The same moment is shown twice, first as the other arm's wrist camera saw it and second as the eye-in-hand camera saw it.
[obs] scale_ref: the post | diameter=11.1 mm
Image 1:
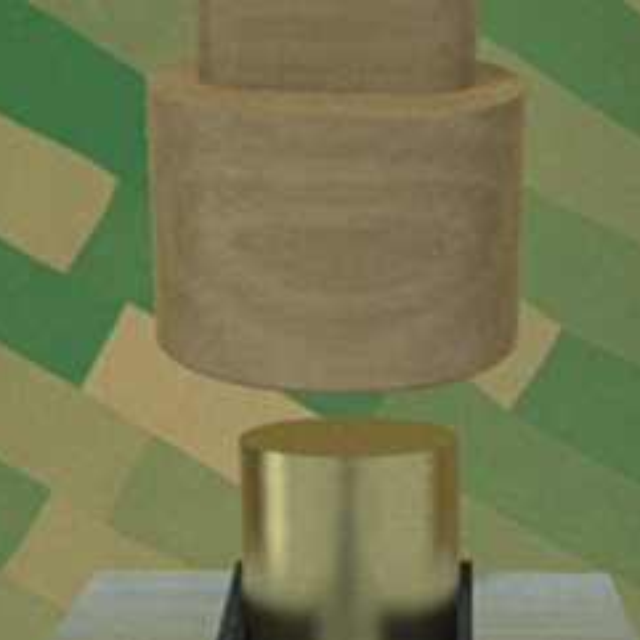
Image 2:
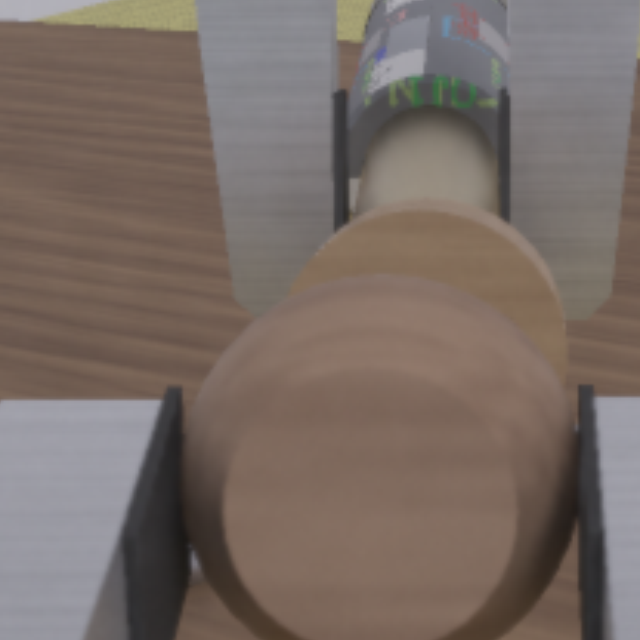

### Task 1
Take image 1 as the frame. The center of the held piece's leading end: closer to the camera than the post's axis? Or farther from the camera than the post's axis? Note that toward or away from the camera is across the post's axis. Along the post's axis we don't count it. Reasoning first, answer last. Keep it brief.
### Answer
Image 1: leading end at (337, 339), post at (349, 436)
Image 2: leading end at (428, 333), post at (420, 294)
Let g be the gap along the axis, d the offset away from image 1's camera, and s the offset to the right in image 1
s ≈ -0.5 mm
In image 1 it looks 4.9 mm out along the axis: 0.98 g + 0.19 d = 4.9
In image 2 it looks 2.5 mm out along the axis: 0.24 g + 0.96 d + 0.14 s = 2.5
Solving: g = 4.7 mm, d = 1.5 mm
So: farther

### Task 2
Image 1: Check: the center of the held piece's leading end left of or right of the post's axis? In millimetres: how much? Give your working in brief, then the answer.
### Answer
Leading end at (337, 339), post at (349, 436)
Gap along the axis ≈ 4.7 mm
Pushed straight on, it lands at (339, 430)
Its miss has a component of 10.2 px left
Scale that way ≈ 19.73 px/mm
Offset = 10.2 / 19.73 = 0.5 mm
So: left, 0.5 mm

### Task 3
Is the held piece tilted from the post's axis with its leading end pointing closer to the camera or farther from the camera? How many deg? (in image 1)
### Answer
farther, 8 degrees

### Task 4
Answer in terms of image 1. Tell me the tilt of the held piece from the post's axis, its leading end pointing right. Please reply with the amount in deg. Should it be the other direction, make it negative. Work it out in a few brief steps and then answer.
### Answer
Leading end at (337, 339)
10 mm back along its center line: (337, 140)
If it were straight, that would be at (335, 136)
The difference has a component of 1.9 px right
At about 20.46 px/mm, that's 1.9 / 20.46 = 0.1 mm
Its back end leans asin(0.1 / 10) = 1° that way, so its leading end points left
So: -1

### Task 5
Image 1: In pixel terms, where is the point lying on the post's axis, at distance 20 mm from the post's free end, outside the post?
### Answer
(344, 24)

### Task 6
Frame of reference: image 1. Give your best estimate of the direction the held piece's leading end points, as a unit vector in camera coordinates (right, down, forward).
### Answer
[-0.02, 0.90, 0.43]

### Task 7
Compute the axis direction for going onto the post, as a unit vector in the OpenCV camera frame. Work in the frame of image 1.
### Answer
[-0.01, 0.95, 0.30]

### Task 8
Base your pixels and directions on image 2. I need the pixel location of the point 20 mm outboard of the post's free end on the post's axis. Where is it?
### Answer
(414, 372)

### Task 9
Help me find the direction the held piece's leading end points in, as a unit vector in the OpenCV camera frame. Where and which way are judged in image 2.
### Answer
[-0.03, -0.15, 0.99]

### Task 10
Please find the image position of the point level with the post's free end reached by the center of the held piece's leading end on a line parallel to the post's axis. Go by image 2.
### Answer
(429, 316)

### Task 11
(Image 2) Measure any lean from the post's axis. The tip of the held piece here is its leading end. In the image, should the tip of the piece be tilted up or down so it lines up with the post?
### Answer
up

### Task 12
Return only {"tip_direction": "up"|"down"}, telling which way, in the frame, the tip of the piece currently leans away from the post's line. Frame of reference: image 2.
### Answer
{"tip_direction": "down"}
